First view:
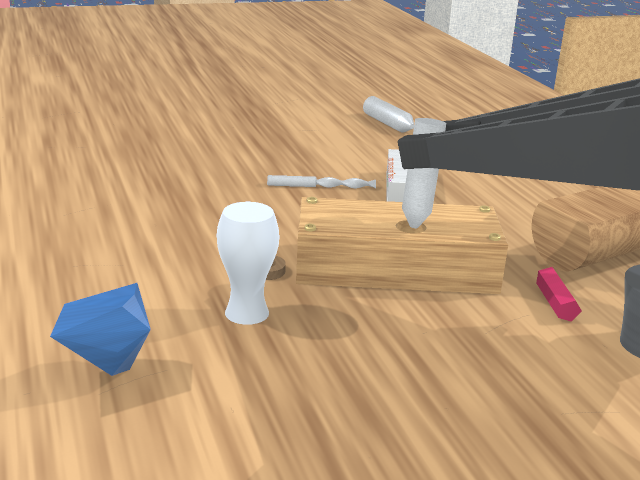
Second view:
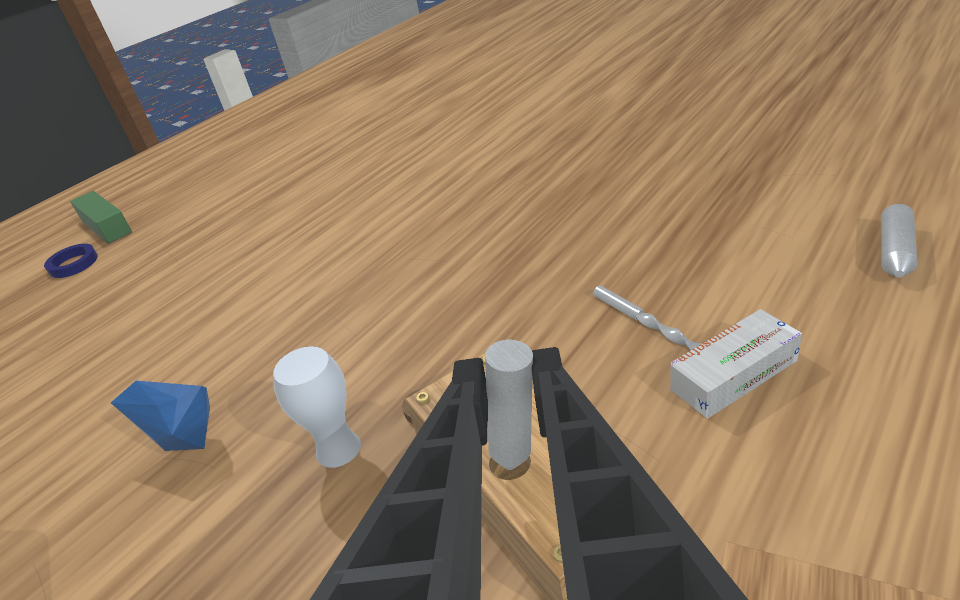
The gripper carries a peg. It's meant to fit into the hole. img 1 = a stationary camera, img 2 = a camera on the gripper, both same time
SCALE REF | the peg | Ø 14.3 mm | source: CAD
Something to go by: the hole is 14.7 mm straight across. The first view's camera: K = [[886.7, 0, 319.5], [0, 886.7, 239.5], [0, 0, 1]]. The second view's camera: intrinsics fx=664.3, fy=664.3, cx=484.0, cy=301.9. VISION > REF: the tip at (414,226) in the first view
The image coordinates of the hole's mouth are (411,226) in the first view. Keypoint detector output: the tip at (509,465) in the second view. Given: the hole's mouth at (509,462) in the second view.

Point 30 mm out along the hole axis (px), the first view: (417,168)
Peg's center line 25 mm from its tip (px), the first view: (422,176)
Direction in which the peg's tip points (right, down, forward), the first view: [-0.11, 0.93, 0.34]
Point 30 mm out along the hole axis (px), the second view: (497,403)
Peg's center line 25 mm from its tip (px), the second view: (509,415)
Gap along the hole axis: 0.4 mm
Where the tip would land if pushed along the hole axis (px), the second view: (510,466)
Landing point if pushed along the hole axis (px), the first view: (414,227)
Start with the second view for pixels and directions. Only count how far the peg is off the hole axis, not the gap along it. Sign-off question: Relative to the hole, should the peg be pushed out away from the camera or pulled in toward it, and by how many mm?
Out away from the camera, 1.6 mm
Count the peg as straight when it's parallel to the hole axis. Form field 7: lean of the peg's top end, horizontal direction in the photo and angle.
Right, 7°
